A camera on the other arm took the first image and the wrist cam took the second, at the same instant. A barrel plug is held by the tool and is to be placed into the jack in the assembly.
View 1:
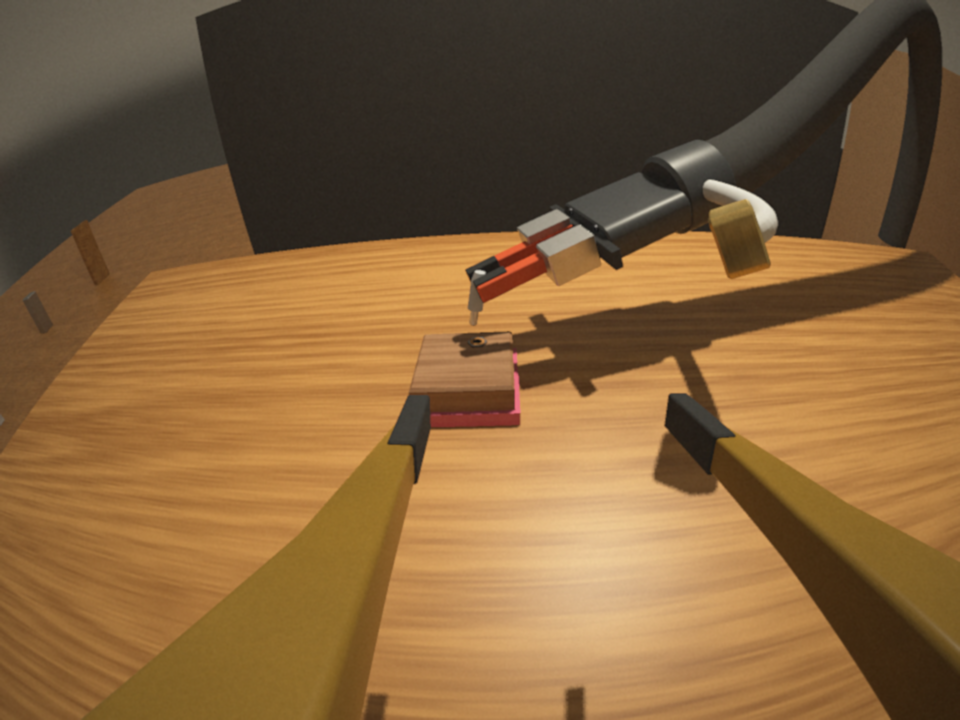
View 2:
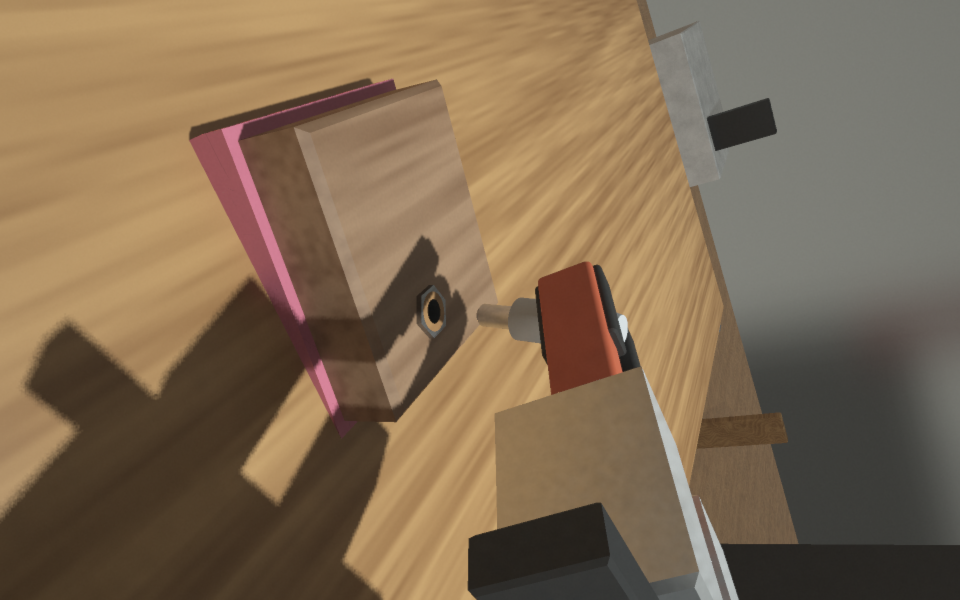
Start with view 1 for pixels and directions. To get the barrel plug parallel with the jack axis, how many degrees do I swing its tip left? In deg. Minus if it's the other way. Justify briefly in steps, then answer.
Tip at [472, 324]
30 mm back along its center line: [478, 281]
If it were straight, that would be at [469, 282]
The difference has a component of 9.3 px right
At about 1.6 px/mm, that's 9.3 / 1.6 = 5.8 mm
Its rear end leans asin(5.8 / 30) = 11° that way, so its tip points left
Final answer: -11
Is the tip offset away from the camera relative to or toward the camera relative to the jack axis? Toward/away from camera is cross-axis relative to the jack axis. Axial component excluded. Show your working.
View 1: tip at [472, 324], jack at [477, 341]
View 2: tip at [481, 314], jack at [433, 311]
Let g be the gap along the axis, d the offset away from view 1's camera, and s the offset to the right in view 1
s ≈ -2.0 mm
In view 1 it looks 11.2 mm out along the axis: 0.87 g + 0.5 d = 11.2
In view 2 it looks 1.5 mm across the axis (down is positive): 0.88 d + 0.48 s = 1.5
Solving: g = 11.3 mm, d = 2.8 mm
Final answer: Away
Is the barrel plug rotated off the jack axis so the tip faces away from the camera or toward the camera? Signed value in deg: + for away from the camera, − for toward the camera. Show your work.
If it were straight, the barrel plug would be seen about 62° from end-on
It's seen about 66° from end-on
Its rear end leans 66 - 62 = 4° away from the camera, so its tip points toward the camera
Final answer: -4
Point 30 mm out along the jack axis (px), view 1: [474, 300]
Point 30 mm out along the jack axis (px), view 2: [548, 304]
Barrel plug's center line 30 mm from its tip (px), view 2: [594, 327]
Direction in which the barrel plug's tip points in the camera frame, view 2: [-0.81, -0.08, 0.58]
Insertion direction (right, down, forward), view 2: [-0.89, 0.06, 0.46]
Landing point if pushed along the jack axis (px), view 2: [440, 317]
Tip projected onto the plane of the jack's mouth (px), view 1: [474, 339]
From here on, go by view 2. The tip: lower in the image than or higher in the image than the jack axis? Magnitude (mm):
Lower, 1.5 mm
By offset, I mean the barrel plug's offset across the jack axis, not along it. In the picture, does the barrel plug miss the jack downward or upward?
It misses downward in the picture.
